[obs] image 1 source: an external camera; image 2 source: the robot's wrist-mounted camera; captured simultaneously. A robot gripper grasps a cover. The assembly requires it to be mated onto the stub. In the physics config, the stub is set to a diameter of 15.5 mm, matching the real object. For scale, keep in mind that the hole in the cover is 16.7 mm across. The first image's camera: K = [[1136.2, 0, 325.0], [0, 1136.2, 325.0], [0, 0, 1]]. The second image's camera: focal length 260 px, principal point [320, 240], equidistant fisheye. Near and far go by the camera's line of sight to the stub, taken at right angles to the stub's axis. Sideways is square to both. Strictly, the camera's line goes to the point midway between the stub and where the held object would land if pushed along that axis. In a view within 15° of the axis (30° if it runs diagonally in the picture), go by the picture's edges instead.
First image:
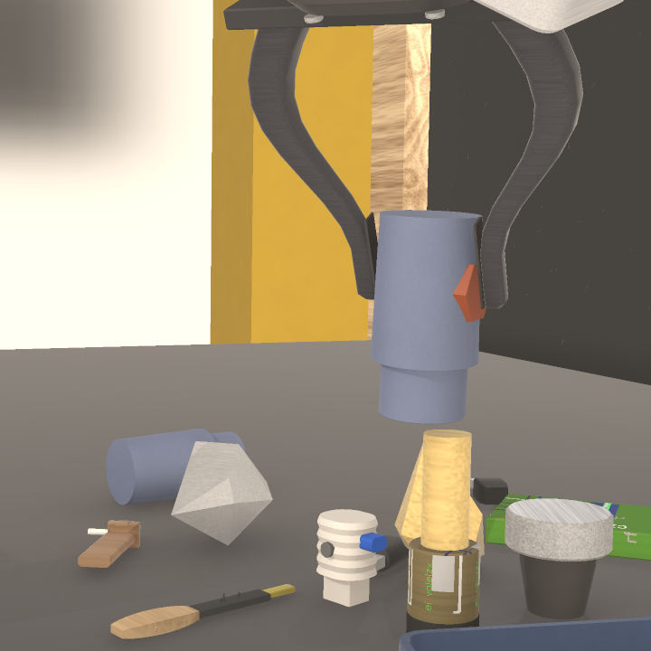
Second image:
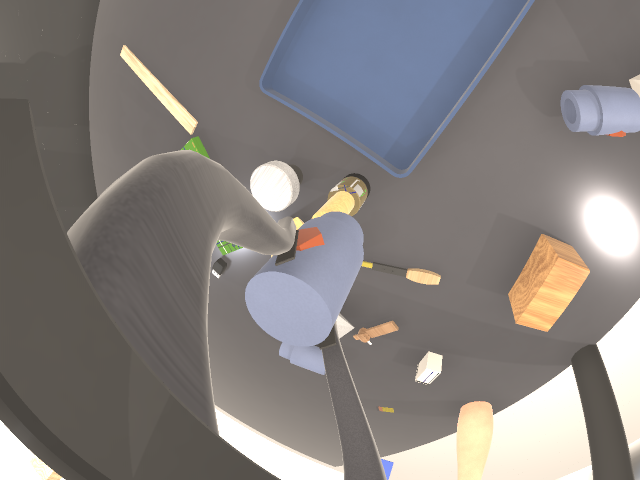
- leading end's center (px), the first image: [421, 413]
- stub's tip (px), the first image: [447, 433]
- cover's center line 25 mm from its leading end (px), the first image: [425, 335]
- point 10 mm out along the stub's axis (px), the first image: [448, 402]
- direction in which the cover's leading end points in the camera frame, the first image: [-0.03, 0.98, 0.17]
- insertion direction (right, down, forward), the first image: [-0.02, 1.00, 0.08]
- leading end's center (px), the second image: [337, 236]
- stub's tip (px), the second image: [324, 224]
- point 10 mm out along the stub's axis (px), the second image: [317, 232]
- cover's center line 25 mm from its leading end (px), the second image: [322, 258]
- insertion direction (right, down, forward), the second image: [0.37, -0.47, 0.80]
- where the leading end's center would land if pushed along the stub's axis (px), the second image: [342, 230]
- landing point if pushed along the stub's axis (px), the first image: [421, 436]
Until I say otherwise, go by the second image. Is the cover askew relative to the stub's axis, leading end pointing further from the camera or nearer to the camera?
further
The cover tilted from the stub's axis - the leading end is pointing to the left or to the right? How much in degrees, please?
0 degrees
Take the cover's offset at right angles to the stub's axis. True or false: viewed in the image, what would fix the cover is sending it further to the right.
False
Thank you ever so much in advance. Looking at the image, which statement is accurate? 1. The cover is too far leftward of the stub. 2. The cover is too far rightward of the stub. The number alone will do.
2
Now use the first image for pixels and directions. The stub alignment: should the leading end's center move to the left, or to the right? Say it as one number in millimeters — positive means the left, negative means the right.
-8.3
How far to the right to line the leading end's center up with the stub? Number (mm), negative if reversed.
8.3
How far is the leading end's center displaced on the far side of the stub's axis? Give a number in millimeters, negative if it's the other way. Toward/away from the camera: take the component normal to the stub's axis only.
-6.7
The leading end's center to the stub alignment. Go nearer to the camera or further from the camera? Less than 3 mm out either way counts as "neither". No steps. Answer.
further
